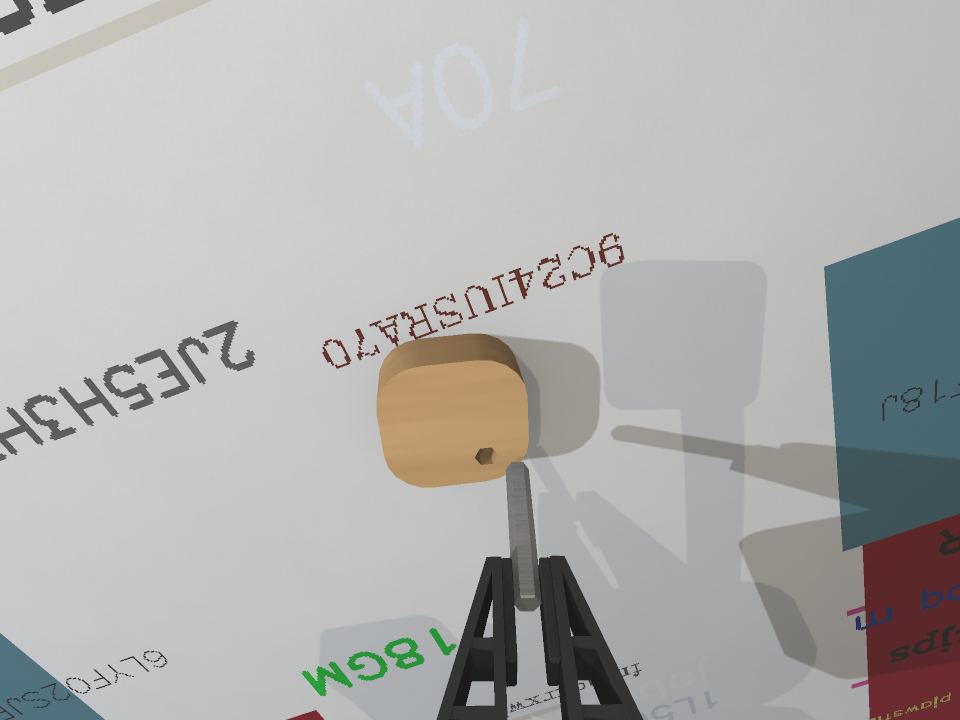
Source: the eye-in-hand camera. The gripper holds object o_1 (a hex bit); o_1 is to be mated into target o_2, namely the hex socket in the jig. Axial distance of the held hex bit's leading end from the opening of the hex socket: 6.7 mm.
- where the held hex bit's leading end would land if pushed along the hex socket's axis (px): x=512, y=452
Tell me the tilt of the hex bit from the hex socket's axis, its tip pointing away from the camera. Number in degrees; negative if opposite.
-4
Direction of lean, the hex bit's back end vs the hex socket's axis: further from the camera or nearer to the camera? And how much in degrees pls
4° further
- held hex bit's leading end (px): x=517, y=468
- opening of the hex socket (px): x=486, y=456
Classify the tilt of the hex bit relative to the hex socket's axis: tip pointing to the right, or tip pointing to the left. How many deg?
7° right
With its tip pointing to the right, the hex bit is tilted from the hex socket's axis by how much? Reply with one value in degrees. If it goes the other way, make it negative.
7
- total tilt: 8°
